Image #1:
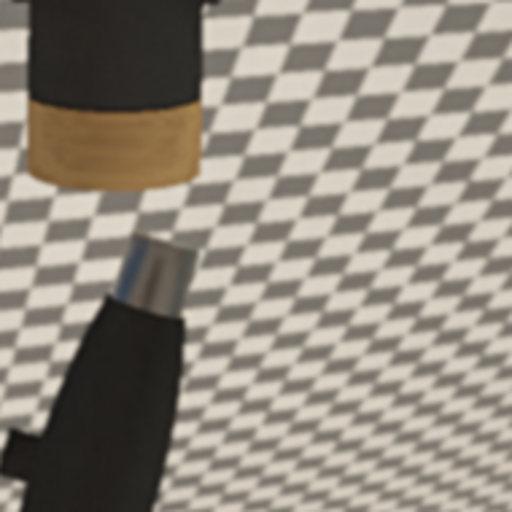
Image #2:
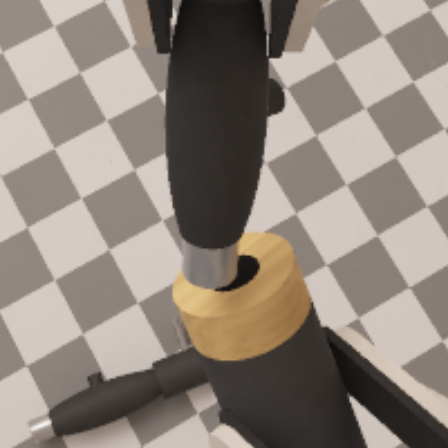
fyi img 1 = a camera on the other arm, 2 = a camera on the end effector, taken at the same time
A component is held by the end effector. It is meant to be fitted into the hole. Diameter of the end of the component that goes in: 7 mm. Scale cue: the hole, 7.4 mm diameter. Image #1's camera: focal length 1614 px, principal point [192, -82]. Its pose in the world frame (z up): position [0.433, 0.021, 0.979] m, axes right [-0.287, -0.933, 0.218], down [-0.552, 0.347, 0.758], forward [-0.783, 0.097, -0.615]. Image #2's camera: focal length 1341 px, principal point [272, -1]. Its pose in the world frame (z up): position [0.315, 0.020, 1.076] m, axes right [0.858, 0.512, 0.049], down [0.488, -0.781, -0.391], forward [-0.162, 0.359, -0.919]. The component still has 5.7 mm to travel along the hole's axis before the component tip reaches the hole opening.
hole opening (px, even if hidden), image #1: [114, 169]
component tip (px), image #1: [165, 240]
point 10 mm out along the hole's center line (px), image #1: [112, 270]
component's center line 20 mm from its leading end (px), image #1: [103, 451]
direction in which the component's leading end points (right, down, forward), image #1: [0.29, -0.95, 0.15]
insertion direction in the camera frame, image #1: [0.02, -1.00, -0.09]
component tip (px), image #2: [209, 272]
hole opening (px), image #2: [233, 272]
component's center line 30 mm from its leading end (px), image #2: [219, 61]
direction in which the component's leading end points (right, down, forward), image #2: [-0.06, 0.90, 0.42]
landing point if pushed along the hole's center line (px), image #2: [223, 307]
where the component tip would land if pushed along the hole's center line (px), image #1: [166, 181]

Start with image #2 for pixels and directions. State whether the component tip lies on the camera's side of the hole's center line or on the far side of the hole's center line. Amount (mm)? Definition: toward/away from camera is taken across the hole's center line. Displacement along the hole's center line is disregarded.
camera's side, 6.2 mm

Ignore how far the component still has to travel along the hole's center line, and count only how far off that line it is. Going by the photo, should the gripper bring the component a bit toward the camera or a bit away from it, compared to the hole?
A bit away from the camera, 6.2 mm.

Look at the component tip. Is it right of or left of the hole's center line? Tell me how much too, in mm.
left, 2.8 mm

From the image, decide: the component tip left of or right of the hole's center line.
left

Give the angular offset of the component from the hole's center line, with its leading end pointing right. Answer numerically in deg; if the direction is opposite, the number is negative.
-20.2

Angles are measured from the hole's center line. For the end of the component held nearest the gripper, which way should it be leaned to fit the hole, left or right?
left

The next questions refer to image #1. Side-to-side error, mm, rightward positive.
5.1 mm

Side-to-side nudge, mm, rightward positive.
-5.1 mm
